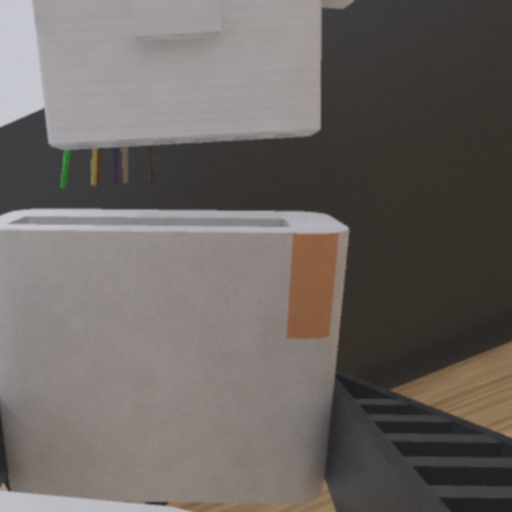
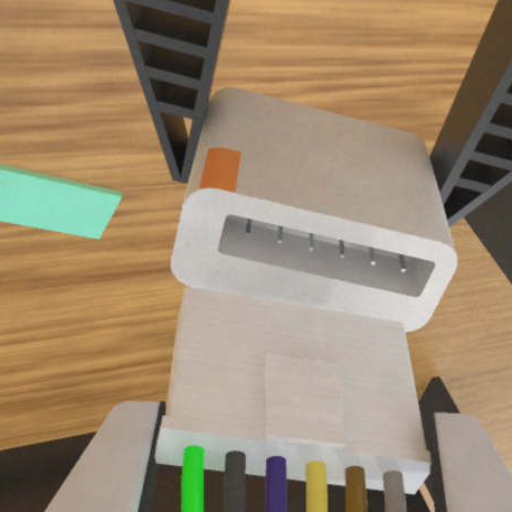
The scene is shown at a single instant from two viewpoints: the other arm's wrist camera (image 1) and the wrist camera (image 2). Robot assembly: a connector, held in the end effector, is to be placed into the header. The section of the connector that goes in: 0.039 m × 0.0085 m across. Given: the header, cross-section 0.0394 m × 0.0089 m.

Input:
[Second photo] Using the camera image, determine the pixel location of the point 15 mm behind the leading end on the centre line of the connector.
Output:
(294, 389)
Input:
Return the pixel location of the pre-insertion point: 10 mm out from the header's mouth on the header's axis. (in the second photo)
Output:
(328, 292)
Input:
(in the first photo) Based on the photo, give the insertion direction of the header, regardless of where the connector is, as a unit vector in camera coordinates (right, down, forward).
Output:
[-0.01, 0.94, 0.34]
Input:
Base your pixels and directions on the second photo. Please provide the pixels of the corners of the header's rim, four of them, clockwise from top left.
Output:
(226, 213), (437, 262), (419, 298), (216, 252)
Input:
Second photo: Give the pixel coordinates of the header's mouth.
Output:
(327, 257)
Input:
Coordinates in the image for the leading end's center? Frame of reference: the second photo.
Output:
(292, 320)
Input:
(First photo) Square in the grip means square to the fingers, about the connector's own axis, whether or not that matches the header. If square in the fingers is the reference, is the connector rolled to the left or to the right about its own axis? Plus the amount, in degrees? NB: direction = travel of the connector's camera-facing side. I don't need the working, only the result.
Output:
14 degrees left
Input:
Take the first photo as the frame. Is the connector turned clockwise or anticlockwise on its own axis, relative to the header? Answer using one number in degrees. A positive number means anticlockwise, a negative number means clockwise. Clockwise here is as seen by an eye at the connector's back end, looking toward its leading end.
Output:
+1
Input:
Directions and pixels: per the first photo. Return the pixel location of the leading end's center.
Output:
(184, 140)
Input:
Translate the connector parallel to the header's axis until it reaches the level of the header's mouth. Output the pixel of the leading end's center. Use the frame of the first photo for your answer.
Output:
(184, 215)
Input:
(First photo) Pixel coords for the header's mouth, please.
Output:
(151, 221)
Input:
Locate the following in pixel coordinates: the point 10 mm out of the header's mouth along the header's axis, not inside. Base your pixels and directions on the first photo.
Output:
(150, 148)
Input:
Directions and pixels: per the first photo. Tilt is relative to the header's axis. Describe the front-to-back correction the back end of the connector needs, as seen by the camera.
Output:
Leaning toward the camera
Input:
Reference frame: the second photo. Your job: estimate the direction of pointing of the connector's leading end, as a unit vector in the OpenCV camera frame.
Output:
[-0.02, -0.67, 0.74]
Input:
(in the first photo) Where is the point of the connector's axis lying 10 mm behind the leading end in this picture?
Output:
(180, 67)
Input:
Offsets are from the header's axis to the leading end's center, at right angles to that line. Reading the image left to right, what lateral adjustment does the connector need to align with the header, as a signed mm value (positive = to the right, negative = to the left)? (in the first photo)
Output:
-5.0 mm
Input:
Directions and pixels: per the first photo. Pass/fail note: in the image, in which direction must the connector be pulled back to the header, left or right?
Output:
Left
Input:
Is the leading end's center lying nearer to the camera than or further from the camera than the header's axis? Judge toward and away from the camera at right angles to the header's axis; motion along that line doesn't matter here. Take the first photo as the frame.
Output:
Further
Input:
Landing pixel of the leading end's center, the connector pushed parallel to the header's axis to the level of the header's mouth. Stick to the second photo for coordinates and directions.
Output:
(293, 280)
